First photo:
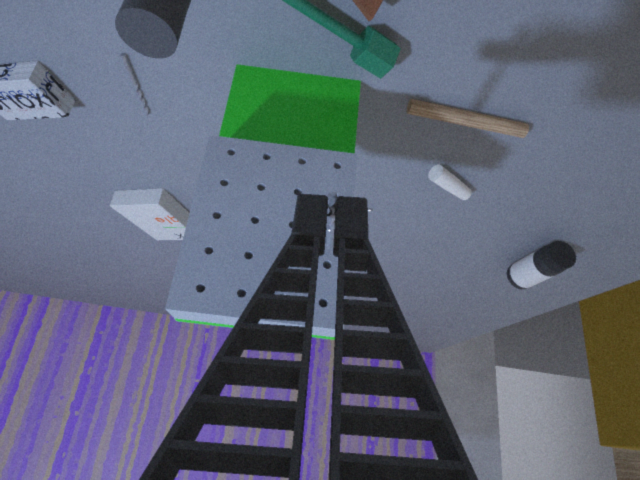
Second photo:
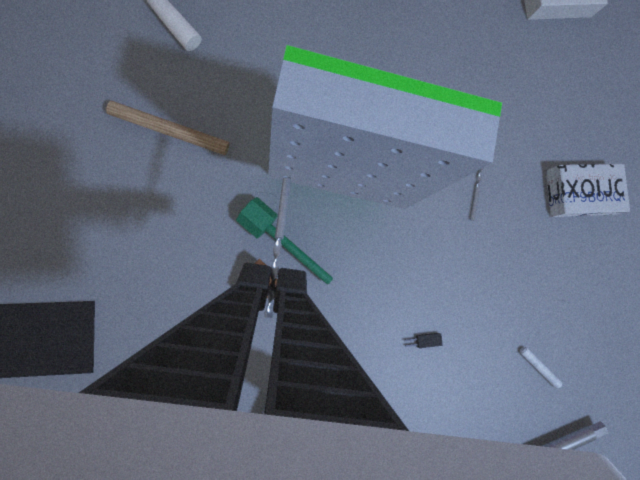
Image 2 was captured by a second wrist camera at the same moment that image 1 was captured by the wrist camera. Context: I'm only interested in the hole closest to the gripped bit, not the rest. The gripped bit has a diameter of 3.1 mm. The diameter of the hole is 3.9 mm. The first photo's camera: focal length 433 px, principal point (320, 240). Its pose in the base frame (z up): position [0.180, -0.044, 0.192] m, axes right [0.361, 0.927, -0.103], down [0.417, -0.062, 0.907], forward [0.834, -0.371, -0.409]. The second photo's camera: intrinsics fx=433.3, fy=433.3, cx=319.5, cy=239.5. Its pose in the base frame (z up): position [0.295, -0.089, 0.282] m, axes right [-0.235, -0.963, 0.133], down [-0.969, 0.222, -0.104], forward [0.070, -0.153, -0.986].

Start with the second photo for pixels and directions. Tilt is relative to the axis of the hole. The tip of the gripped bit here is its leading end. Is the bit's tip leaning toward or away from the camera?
It's leaning away from the camera.
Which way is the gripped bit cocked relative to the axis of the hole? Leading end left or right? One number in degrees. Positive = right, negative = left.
-4
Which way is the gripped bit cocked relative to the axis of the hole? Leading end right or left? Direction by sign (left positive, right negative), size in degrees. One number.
4
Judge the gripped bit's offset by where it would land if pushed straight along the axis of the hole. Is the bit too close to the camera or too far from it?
Too far
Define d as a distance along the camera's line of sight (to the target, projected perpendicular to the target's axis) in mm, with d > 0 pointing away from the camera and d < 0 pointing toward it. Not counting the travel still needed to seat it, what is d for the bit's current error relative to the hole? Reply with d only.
3
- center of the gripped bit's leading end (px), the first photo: (330, 246)
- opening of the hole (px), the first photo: (327, 264)
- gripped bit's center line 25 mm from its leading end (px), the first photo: (331, 225)
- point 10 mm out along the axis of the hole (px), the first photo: (329, 256)
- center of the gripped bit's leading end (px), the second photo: (287, 178)
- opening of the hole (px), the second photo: (295, 143)
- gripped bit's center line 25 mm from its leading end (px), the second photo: (278, 242)
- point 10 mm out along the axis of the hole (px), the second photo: (289, 168)
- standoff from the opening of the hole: 13 mm
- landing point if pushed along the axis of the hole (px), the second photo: (294, 146)
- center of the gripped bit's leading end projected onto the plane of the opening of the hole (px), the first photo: (328, 258)
